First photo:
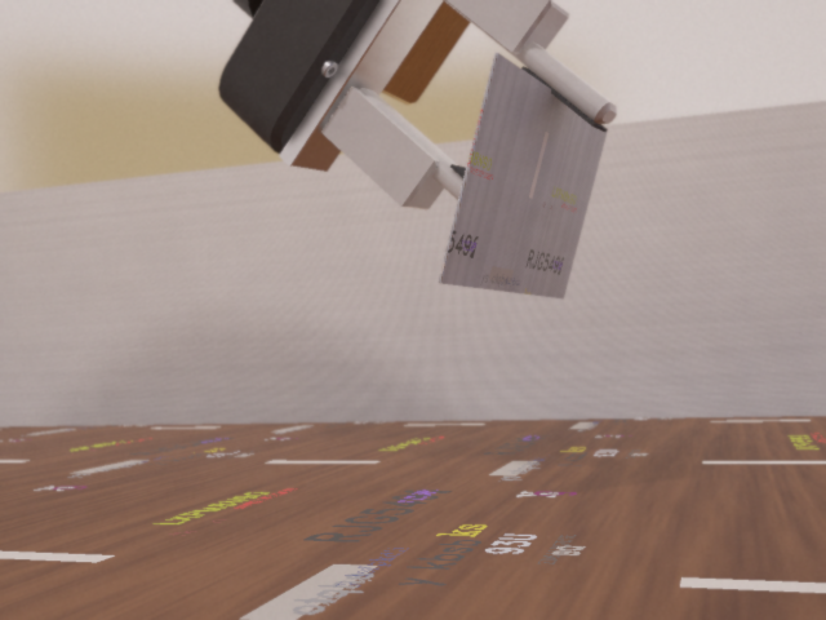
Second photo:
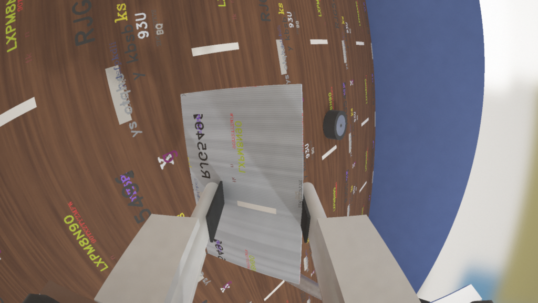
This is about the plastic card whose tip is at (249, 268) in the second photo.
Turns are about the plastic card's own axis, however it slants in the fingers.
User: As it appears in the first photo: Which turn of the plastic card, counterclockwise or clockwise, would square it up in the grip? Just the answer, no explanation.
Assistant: clockwise
